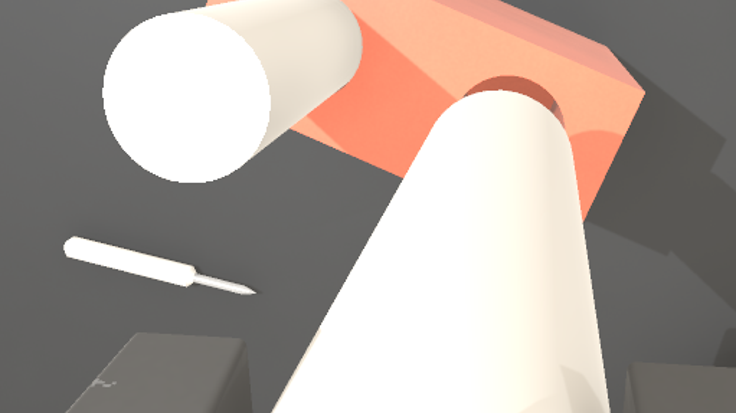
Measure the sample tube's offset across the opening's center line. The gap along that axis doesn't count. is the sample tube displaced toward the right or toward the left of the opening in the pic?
toward the left

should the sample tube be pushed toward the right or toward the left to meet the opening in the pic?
toward the right

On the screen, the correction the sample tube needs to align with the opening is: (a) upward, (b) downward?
(b) downward

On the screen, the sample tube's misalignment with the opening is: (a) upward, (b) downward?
(a) upward
